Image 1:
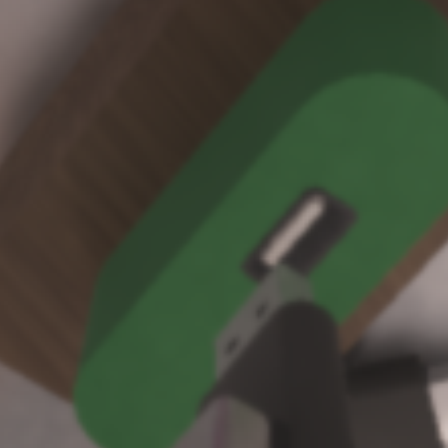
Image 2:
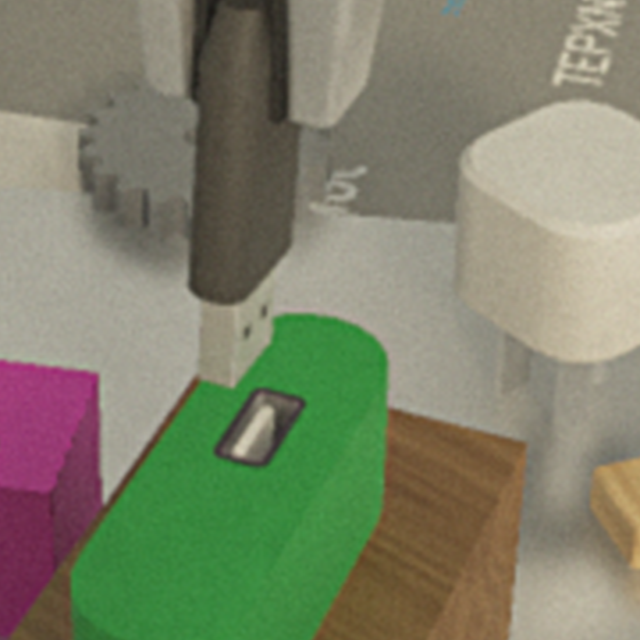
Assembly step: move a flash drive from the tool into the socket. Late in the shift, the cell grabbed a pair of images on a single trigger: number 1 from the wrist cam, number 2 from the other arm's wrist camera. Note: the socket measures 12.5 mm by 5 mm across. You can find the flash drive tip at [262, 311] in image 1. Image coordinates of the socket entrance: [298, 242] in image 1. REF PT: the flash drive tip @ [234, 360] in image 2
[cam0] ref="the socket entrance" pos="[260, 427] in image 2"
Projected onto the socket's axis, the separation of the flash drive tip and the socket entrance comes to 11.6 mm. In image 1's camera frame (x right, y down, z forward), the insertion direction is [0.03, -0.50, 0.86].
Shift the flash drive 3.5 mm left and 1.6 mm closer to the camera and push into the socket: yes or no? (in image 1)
No. That move goes the wrong way. Swing the flash drive's back end 3.9 deg left and 5.3 deg farther from the camera, pivoting on its tip. Move the flash drive 3.5 mm right and 1.6 mm closer to the camera. Then guide it straight in.
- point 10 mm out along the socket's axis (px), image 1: [296, 292]
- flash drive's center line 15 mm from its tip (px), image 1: [267, 385]
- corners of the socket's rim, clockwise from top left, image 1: [314, 192], [350, 215], [284, 290], [248, 267]
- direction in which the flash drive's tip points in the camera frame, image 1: [-0.04, -0.42, 0.90]
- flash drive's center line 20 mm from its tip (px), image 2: [244, 206]
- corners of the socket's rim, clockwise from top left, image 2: [260, 392], [299, 402], [260, 463], [220, 452]
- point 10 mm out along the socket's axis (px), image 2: [261, 359]
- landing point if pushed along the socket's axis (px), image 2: [233, 439]
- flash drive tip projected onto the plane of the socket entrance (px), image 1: [266, 252]
